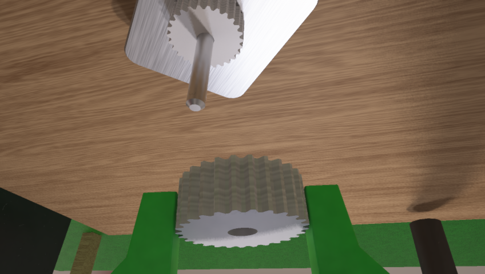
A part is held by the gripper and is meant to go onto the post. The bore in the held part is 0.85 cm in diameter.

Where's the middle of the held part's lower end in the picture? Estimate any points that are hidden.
(240, 184)
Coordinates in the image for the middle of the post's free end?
(195, 107)
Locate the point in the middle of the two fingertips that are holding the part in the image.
(241, 195)
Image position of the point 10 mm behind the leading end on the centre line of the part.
(242, 215)
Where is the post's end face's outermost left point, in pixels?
(189, 107)
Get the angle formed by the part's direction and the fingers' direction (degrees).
0°
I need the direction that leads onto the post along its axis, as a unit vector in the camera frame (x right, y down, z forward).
[0.04, -0.84, 0.54]
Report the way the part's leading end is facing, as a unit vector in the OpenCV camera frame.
[-0.04, -0.84, 0.54]
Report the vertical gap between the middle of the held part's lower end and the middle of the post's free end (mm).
39.4 mm
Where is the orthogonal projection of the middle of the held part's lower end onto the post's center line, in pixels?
(181, 197)
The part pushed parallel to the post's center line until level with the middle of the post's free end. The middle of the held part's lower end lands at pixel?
(244, 88)
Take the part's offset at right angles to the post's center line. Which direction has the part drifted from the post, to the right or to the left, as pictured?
It has drifted to the right.
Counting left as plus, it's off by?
-18.8 mm
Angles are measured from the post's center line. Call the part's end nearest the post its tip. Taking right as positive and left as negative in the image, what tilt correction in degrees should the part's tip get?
4°
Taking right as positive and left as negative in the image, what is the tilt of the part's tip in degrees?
-4°
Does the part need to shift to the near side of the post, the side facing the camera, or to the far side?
far
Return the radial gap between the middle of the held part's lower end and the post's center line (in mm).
24.1 mm
